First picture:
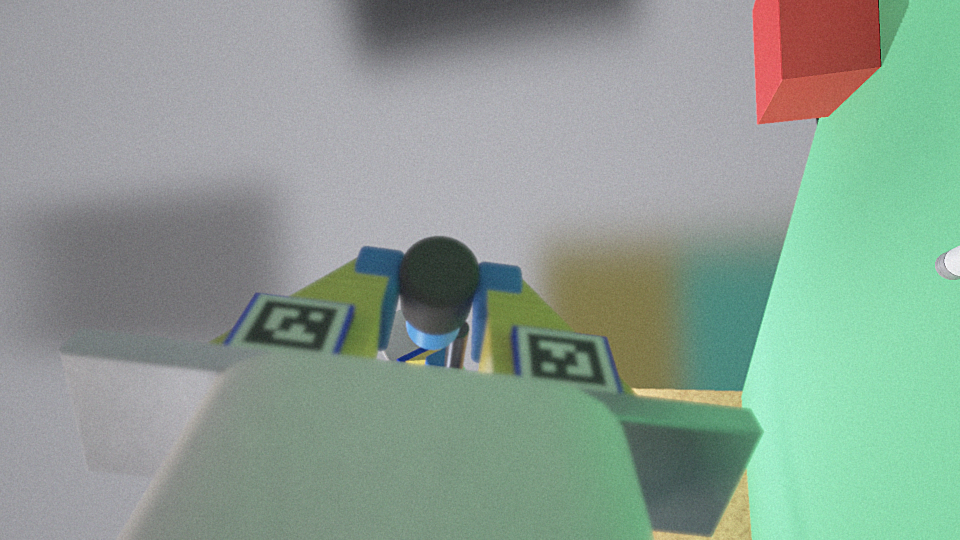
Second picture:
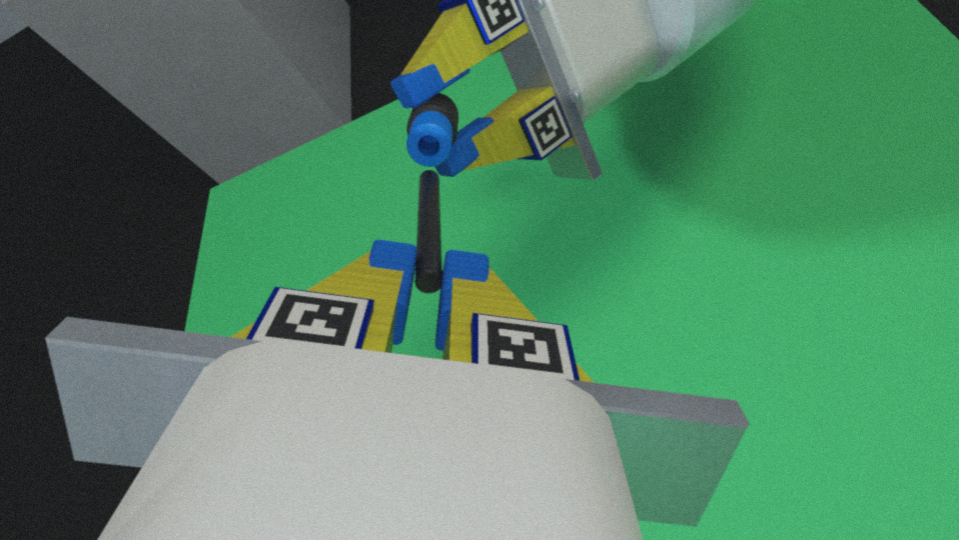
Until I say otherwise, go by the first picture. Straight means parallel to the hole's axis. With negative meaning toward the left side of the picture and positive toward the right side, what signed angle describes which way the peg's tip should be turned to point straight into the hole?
+2°

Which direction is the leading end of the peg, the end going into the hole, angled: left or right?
left

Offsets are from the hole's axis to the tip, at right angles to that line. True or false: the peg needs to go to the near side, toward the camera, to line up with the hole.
True

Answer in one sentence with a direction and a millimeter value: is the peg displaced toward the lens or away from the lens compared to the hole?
It is displaced 3.3 mm away from the lens.

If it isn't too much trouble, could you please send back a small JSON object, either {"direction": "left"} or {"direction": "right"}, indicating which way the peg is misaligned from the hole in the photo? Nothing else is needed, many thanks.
{"direction": "right"}

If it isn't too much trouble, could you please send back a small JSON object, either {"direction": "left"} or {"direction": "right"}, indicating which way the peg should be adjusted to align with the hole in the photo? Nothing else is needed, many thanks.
{"direction": "left"}

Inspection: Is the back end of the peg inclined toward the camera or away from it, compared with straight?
The back end is inclined 3° toward the camera.
